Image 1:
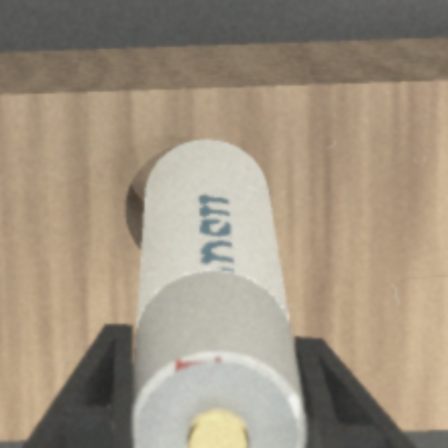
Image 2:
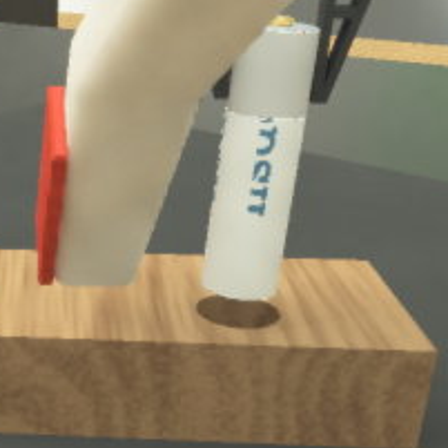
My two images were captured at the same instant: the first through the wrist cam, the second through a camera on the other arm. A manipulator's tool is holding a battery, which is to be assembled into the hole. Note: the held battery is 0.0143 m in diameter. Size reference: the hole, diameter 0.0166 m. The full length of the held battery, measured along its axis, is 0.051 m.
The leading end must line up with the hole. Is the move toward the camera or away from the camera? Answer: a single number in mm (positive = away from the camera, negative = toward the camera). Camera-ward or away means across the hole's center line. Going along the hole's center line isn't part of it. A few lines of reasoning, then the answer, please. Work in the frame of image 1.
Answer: Image 1: leading end at (206, 196), hole at (193, 209)
Image 2: leading end at (238, 288), hole at (237, 311)
Let g be the gap along the axis, d the offset away from image 1's camera, and s the offset to the right in image 1
s ≈ 1.8 mm
In image 1 it looks -1.3 mm out along the axis: 0.35 g + 0.94 d - 0.01 s = -1.3
In image 2 it looks 4.4 mm out along the axis: 0.91 g + 0.38 d - 0.13 s = 4.4
Solving: g = 6.7 mm, d = -3.9 mm
So: 3.9
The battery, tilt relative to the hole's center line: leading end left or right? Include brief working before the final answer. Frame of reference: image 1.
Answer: Leading end at (206, 196)
50 mm back along its center line: (217, 435)
If it were straight, that would be at (239, 411)
The difference has a component of 25.1 px left
At about 12.48 px/mm, that's 25.1 / 12.48 = 2.0 mm
Its rear end leans asin(2.0 / 50) = 2° that way, so its leading end points right
So: right
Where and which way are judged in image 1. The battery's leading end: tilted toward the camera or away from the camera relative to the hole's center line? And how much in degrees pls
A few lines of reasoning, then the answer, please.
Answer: If it were straight, the battery would be seen about 20° from end-on
It's seen about 22° from end-on
Its rear end leans 22 - 20 = 2° away from the camera, so its leading end points toward the camera
So: toward, 2°
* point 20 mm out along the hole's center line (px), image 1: (201, 275)
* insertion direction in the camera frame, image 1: [0.02, -0.19, 0.98]
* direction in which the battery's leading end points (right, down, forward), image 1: [0.06, -0.23, 0.97]
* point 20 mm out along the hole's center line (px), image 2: (249, 216)
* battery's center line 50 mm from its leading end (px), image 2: (278, 24)
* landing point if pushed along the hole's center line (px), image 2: (234, 319)
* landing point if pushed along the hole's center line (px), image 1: (203, 177)
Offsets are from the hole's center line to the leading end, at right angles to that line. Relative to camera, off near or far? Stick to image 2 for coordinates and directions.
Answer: Near
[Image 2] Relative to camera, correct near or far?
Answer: Far
